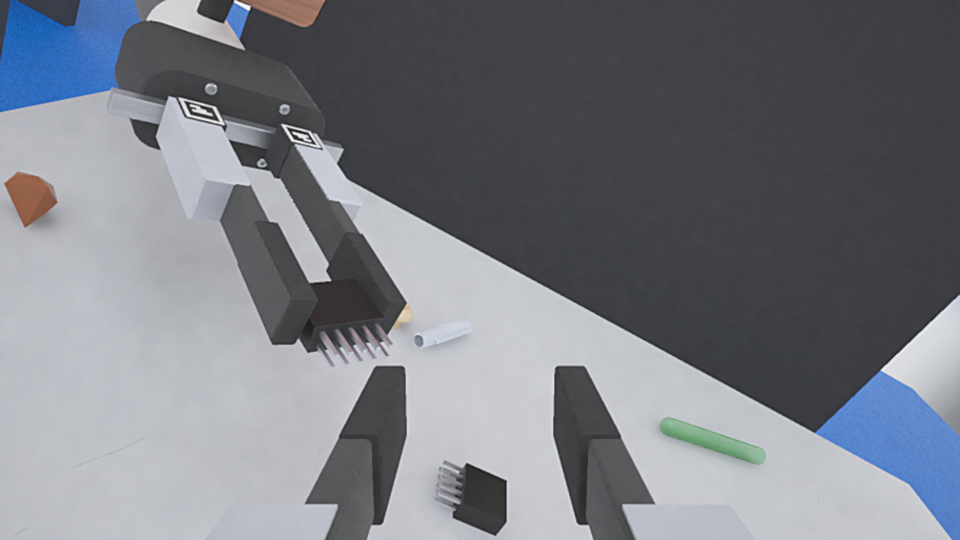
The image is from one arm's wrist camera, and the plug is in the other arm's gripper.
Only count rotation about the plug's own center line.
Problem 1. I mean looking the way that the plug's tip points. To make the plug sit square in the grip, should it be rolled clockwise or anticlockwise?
Anticlockwise
